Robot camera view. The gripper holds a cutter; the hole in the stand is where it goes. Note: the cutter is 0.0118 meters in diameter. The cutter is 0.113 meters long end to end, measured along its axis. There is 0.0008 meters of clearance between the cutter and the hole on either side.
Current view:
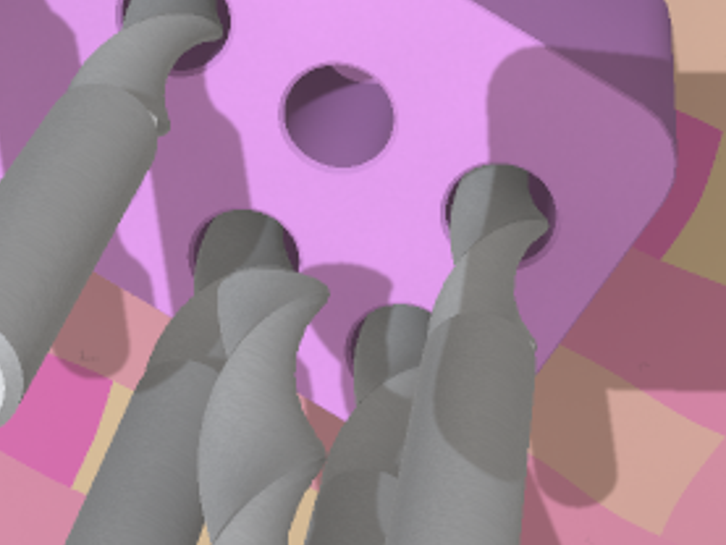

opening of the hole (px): (338, 118)
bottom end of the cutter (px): (274, 291)
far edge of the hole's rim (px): (321, 166)
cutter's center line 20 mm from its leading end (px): (266, 396)
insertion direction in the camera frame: [0.16, -0.32, 0.93]
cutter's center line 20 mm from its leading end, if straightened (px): (239, 389)
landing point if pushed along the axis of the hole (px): (323, 156)

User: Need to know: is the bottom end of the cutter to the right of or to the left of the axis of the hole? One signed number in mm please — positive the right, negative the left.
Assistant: 0

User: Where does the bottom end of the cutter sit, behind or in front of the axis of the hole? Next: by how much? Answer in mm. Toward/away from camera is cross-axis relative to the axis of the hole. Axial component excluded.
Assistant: 5 mm behind

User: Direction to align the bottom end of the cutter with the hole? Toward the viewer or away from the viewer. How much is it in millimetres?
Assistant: 5 mm toward

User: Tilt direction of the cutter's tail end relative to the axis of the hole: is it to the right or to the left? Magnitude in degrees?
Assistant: 8° right

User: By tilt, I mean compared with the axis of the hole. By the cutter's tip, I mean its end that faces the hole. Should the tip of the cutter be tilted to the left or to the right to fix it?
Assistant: The tip should be tilted to the right.
